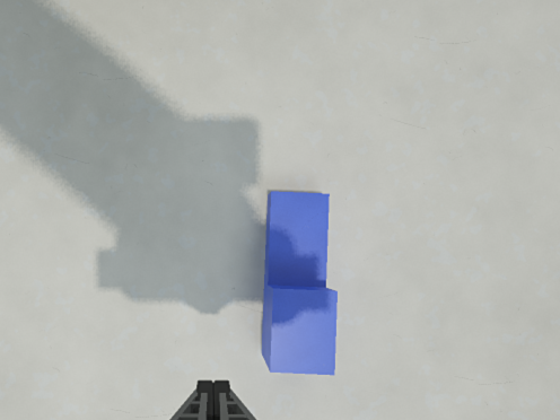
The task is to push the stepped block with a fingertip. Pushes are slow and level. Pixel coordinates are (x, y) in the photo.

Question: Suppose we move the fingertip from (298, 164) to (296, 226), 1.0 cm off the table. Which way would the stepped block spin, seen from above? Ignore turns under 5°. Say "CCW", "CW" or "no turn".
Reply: no turn

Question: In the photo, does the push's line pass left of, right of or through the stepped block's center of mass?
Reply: Through it

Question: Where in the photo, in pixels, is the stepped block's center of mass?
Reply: (296, 294)

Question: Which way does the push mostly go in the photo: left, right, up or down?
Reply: down
